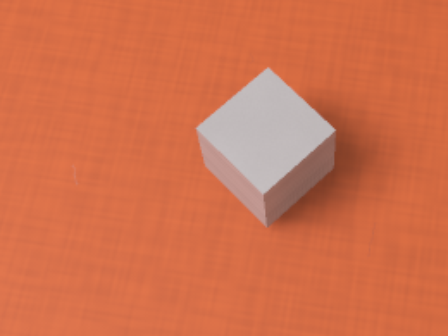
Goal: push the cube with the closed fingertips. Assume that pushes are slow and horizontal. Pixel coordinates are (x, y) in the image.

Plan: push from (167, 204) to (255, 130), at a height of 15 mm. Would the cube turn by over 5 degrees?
Yes
